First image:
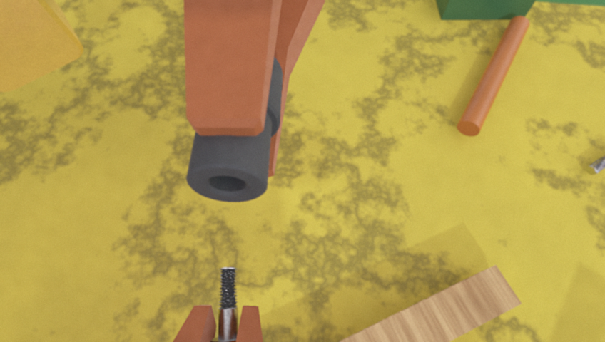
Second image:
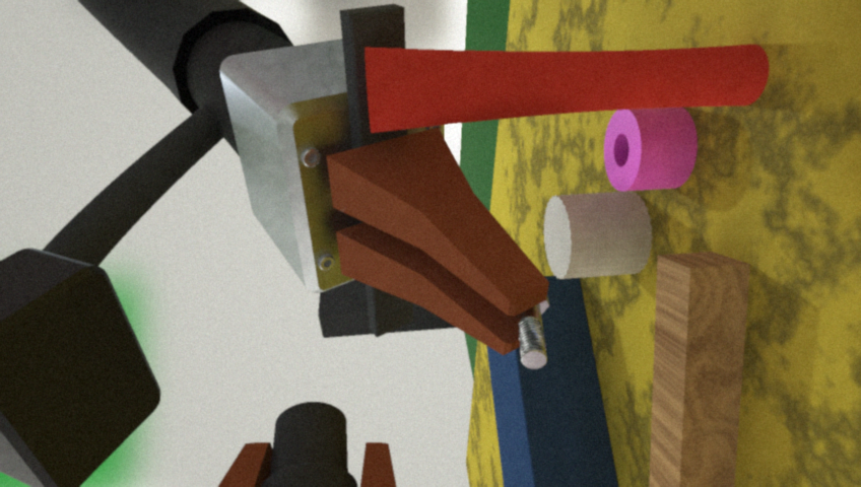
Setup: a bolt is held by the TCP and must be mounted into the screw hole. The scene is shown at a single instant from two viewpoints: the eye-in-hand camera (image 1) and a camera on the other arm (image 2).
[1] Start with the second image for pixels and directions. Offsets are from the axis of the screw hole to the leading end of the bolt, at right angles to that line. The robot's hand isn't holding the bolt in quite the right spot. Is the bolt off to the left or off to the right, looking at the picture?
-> It's off to the right.
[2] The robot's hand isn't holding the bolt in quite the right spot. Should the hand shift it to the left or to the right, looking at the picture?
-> It should shift it to the left.
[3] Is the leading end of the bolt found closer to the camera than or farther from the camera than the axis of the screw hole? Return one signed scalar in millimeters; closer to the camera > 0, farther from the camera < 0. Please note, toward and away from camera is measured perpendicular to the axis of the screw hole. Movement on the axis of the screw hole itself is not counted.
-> 2.7
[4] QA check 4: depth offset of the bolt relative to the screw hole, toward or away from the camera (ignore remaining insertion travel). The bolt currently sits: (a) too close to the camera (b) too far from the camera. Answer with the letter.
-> a
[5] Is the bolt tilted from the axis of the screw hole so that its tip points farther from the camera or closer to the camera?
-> closer
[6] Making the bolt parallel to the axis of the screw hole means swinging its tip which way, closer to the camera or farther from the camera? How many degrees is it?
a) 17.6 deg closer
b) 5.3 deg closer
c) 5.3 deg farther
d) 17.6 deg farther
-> c
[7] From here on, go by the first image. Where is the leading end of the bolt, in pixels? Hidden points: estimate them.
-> (228, 267)
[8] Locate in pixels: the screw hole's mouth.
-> (227, 186)
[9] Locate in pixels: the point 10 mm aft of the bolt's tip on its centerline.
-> (228, 308)
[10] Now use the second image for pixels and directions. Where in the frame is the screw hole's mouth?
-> (311, 422)
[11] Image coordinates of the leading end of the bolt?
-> (534, 360)
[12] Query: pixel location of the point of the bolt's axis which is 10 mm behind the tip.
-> (530, 325)
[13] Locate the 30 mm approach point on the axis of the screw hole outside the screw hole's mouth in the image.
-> (315, 312)
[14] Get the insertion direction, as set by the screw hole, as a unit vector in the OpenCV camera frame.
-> [0.16, 0.57, -0.81]
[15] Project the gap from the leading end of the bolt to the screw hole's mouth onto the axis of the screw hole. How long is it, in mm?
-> 1.7 mm
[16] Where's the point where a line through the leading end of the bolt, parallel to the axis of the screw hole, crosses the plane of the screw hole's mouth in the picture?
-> (537, 367)
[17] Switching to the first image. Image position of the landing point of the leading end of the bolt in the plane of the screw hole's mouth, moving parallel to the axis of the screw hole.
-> (229, 260)
